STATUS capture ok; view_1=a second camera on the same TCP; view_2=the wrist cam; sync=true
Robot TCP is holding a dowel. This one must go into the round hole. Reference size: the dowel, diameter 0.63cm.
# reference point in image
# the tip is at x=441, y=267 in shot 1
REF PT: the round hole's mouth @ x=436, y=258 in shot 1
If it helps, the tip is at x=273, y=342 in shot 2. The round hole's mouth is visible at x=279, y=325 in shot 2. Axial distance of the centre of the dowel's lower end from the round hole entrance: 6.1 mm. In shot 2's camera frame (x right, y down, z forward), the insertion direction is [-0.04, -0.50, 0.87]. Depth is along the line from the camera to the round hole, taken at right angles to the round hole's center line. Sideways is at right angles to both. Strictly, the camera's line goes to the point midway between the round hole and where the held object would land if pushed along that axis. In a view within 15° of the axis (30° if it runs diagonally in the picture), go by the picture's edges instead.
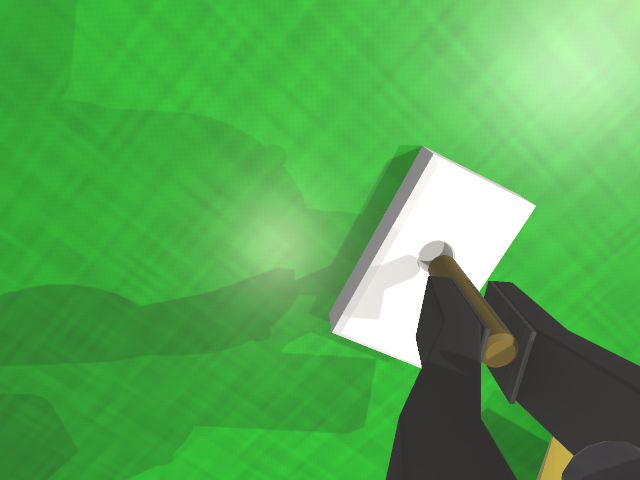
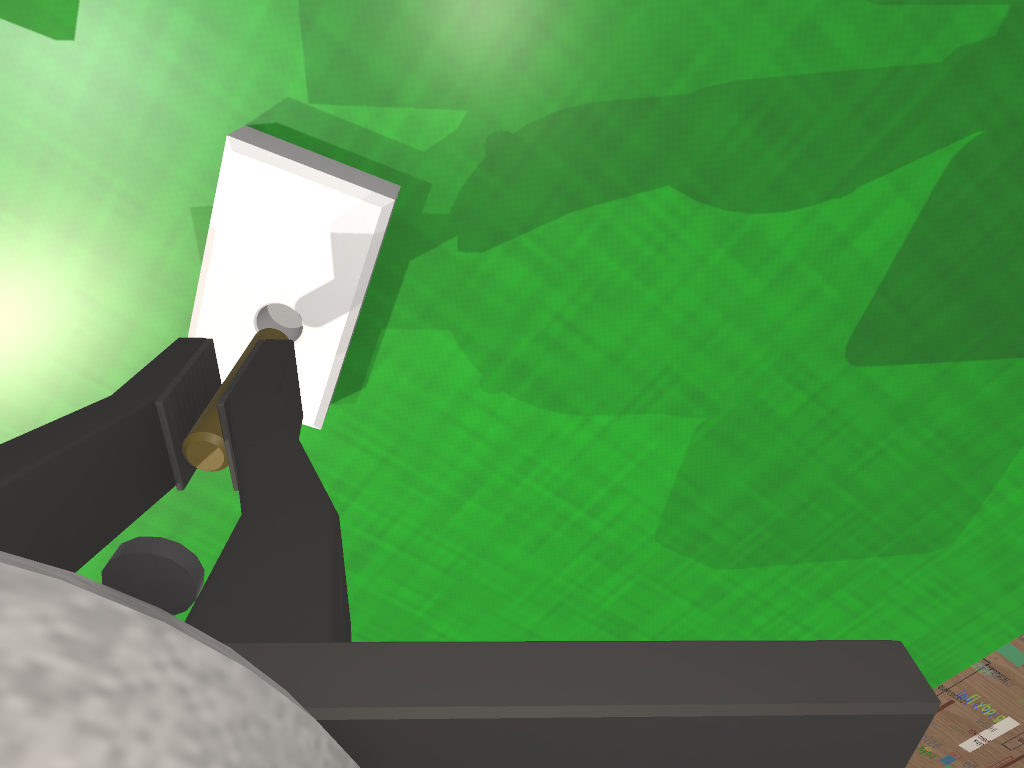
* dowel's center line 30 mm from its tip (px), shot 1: x=493, y=343
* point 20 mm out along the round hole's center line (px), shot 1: x=464, y=299
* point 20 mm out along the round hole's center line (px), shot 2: x=245, y=380
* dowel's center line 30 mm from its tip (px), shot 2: x=212, y=443
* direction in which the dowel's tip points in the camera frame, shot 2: [-0.04, -0.50, 0.87]
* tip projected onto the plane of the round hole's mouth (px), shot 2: x=282, y=327
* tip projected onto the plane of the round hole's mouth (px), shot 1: x=434, y=255
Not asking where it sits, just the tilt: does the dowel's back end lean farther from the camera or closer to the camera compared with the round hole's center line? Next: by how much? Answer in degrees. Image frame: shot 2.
0 degrees
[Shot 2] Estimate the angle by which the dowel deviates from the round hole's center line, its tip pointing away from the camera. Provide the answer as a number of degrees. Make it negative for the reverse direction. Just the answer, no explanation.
0
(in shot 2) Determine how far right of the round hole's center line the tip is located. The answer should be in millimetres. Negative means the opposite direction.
0.7
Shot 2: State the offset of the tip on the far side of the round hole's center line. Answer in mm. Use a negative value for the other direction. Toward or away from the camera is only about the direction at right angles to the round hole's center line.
0.1
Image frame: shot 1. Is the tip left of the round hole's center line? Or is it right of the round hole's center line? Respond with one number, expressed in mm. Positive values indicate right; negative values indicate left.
-0.5
